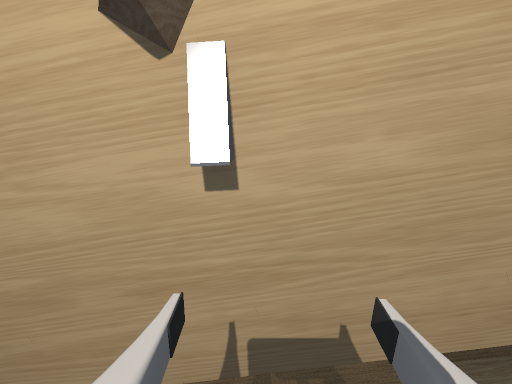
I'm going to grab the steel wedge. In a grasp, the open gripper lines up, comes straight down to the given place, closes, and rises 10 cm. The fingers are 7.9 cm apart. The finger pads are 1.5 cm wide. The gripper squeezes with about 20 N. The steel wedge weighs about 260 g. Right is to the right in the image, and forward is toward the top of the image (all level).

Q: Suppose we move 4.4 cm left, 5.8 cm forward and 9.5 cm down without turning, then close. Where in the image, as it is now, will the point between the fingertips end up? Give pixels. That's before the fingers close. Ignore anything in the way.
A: [207, 142]

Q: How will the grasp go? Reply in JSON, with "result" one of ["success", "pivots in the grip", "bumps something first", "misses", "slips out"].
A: {"result": "success"}

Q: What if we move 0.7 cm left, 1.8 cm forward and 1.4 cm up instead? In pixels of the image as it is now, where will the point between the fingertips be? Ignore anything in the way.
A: [261, 295]

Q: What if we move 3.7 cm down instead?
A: [273, 261]

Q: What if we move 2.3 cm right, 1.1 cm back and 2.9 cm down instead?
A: [317, 288]

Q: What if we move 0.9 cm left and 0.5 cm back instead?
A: [257, 319]

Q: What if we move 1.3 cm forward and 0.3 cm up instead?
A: [279, 285]

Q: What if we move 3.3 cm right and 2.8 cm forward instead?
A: [366, 250]

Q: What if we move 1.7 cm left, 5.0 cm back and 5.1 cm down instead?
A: [245, 316]
